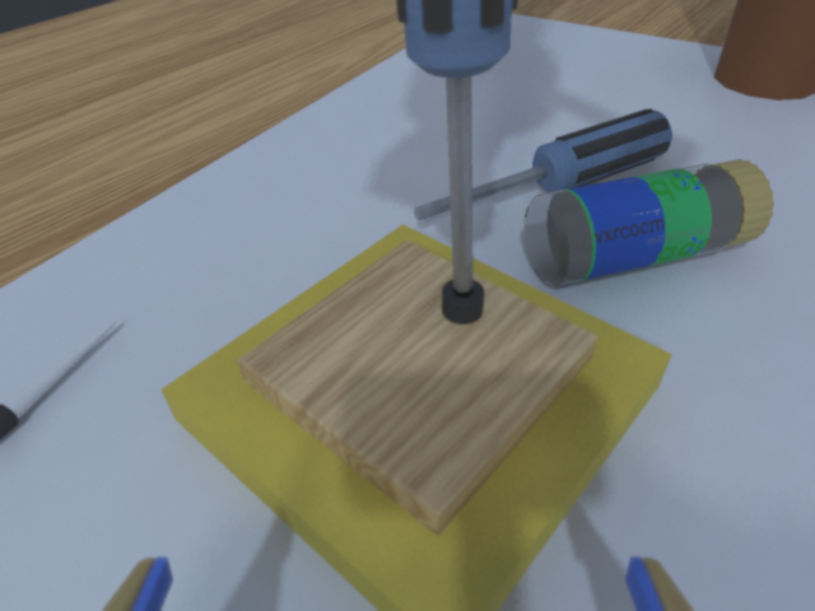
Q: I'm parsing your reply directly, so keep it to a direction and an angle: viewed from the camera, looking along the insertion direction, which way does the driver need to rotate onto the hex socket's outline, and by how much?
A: clockwise 10°
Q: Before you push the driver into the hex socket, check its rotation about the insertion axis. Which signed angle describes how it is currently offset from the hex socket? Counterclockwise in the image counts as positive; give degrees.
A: +10°
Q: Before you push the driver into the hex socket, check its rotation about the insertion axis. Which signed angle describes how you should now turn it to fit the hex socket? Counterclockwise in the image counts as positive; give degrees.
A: -10°
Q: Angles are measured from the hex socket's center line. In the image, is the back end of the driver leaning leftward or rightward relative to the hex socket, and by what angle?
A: Leftward, 3°
